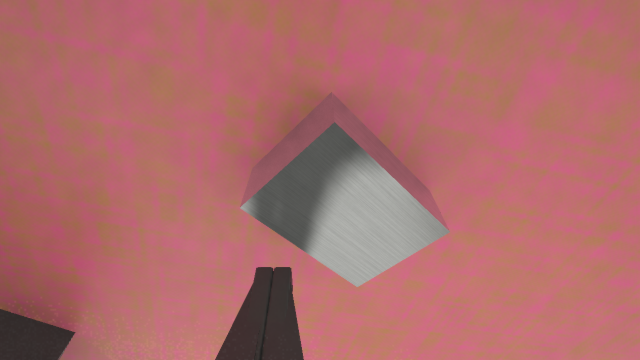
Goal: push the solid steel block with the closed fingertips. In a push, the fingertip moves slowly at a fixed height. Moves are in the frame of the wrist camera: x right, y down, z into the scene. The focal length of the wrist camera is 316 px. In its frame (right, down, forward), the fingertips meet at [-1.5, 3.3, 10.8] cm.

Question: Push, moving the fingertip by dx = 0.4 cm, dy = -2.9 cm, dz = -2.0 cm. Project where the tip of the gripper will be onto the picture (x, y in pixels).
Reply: [280, 196]

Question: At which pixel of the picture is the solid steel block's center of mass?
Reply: [345, 198]

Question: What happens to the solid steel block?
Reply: It slides, and turns clockwise by about 30° (seen from above).
